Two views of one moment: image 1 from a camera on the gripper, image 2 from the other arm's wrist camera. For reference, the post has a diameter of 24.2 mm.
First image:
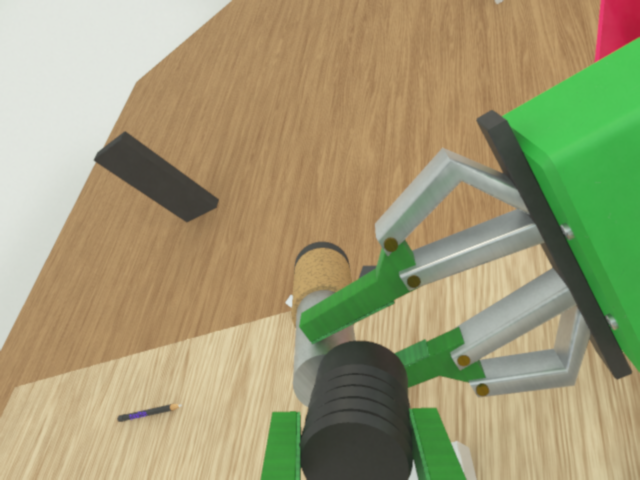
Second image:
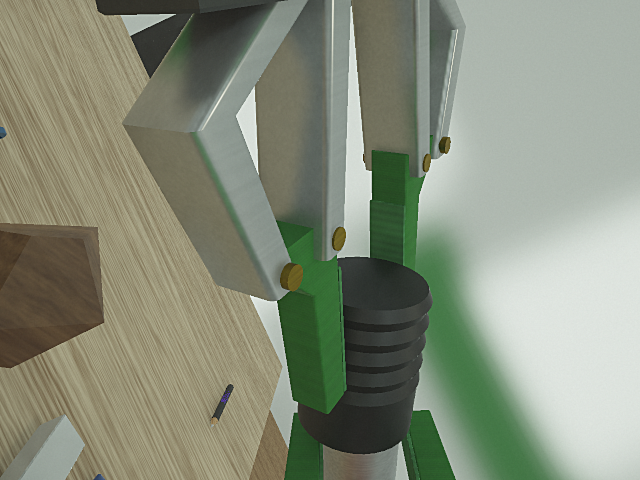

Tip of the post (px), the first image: (327, 384)
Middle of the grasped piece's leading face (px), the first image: (362, 379)
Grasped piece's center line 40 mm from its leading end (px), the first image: (354, 465)
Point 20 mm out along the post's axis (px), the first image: (328, 422)
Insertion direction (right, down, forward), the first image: [0.00, -0.35, 0.94]
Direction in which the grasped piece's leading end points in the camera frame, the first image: [0.14, -0.35, 0.93]
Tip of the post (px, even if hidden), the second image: (362, 387)
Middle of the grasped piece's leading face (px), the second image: (353, 412)
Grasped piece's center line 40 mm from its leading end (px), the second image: (368, 282)
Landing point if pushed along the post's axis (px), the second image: (353, 418)
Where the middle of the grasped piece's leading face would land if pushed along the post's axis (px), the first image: (361, 375)

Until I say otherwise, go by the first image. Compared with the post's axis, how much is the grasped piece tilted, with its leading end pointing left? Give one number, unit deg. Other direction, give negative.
-8

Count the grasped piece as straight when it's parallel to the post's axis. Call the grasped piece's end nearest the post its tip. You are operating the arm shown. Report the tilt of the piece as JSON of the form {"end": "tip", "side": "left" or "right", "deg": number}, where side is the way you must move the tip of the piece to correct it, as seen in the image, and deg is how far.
{"end": "tip", "side": "left", "deg": 8}

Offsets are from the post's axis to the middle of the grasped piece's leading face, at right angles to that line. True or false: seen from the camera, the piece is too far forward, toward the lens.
True

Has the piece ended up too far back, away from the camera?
No

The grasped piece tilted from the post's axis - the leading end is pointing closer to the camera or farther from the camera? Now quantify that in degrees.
Farther, 1 deg

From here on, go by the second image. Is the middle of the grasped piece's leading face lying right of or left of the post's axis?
Left

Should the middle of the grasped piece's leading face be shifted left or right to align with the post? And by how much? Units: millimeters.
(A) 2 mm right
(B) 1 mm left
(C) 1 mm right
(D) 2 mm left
A

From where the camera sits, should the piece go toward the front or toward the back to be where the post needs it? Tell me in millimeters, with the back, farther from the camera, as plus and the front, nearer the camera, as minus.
+12 mm

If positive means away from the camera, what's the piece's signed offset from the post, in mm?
-12 mm
